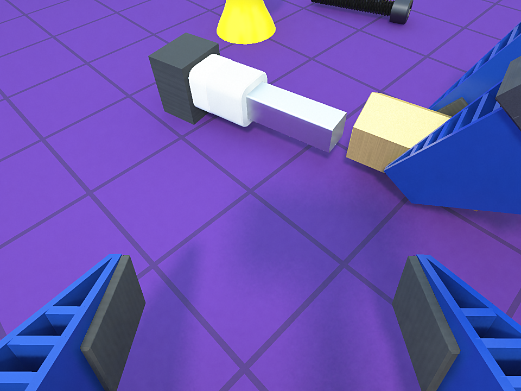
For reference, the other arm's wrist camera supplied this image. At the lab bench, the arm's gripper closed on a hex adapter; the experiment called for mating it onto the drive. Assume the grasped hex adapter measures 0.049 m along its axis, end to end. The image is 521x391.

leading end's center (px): [362, 124]
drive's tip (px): [337, 133]
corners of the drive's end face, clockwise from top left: [347, 111], [342, 136], [328, 153], [332, 129]
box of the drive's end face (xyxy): [328, 111, 347, 153]
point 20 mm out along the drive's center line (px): [385, 151]
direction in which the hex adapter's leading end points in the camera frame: [-0.83, -0.42, 0.37]

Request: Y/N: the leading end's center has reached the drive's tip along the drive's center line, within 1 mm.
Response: no
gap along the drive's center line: 7 mm
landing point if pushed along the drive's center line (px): [347, 118]
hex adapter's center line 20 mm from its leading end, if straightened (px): [412, 142]

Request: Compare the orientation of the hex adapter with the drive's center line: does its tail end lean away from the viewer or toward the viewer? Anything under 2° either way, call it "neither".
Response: neither

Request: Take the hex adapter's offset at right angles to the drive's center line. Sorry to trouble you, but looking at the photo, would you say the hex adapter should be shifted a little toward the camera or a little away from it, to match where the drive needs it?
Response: toward

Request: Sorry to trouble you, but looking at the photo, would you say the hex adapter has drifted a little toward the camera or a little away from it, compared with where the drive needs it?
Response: away
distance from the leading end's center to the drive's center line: 8 mm
